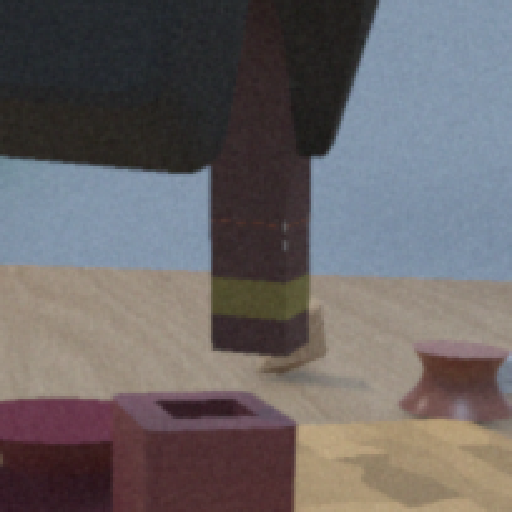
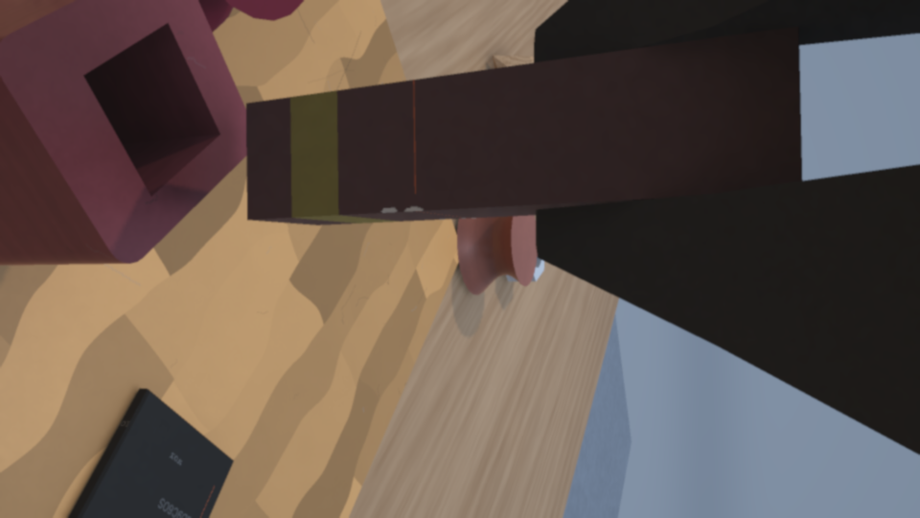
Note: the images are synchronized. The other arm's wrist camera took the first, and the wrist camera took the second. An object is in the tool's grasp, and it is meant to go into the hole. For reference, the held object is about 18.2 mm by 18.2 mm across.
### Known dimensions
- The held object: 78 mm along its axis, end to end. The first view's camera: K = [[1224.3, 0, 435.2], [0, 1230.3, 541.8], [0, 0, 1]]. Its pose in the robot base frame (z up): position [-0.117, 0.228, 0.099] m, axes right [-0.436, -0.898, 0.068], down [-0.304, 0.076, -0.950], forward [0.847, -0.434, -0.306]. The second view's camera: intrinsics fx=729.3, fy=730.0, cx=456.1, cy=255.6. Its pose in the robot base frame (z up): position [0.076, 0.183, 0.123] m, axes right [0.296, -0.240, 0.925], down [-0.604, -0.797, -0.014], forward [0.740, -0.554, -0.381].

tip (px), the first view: [261, 346]
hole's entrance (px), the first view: [205, 408]
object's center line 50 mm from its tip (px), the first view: [261, 127]
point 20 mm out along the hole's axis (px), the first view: [206, 322]
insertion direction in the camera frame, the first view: [-0.07, 0.95, 0.31]
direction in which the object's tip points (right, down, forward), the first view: [-0.05, 0.93, 0.35]
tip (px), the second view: [283, 168]
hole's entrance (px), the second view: [159, 108]
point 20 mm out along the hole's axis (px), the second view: [265, 95]
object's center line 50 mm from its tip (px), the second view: [575, 142]
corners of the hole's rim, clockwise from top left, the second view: [83, 75], [168, 22], [220, 134], [151, 196]
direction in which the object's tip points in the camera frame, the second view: [-0.90, 0.02, 0.43]
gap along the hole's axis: 13 mm
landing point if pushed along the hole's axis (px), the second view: [219, 173]
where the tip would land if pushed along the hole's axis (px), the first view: [259, 401]

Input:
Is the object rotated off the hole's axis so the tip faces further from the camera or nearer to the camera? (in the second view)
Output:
further

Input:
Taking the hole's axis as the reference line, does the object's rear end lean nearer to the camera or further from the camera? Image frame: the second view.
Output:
nearer

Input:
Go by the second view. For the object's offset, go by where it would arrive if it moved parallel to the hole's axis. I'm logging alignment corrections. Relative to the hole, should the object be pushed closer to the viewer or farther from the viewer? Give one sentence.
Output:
It should be pushed closer to the viewer.

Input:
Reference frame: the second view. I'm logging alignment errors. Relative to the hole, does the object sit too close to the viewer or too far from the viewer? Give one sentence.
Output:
It sits too far from the viewer.

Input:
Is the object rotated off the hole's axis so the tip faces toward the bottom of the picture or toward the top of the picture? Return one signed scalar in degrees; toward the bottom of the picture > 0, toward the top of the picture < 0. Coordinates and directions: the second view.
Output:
1

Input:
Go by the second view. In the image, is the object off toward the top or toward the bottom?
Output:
Bottom
